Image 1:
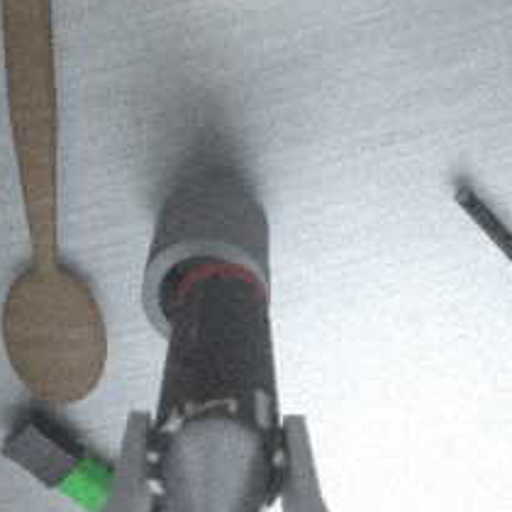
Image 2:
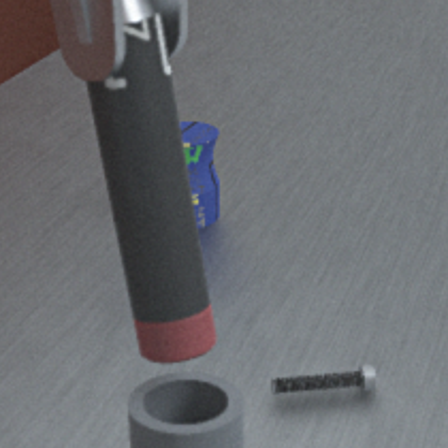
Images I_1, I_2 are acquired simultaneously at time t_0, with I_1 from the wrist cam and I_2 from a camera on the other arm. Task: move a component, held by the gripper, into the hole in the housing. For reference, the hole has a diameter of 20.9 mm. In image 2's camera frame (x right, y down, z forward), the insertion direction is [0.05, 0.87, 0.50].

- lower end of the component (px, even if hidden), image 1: [222, 304]
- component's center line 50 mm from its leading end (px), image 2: [141, 146]
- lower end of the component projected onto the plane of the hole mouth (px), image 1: [224, 279]
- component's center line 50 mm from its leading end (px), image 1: [218, 396]
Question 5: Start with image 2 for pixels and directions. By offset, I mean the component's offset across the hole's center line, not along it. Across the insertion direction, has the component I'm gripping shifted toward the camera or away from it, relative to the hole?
It has shifted away from the camera.
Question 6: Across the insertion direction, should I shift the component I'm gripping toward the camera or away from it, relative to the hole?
I should shift it toward the camera.
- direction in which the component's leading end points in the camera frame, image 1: [-0.08, -0.09, 0.99]
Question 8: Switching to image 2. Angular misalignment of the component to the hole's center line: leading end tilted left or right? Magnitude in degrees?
right, 8°
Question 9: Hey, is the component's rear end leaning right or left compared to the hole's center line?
left
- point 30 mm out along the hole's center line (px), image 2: [182, 290]
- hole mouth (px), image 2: [185, 401]
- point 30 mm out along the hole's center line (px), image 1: [197, 371]
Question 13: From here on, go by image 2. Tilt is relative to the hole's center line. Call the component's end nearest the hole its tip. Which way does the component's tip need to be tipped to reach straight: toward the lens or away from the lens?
Away from the lens, by 8°.
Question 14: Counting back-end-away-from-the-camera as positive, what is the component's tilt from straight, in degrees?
8 degrees
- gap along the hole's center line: 11.2 mm
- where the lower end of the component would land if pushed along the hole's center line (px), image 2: [180, 388]
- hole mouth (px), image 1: [205, 297]
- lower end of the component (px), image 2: [178, 349]
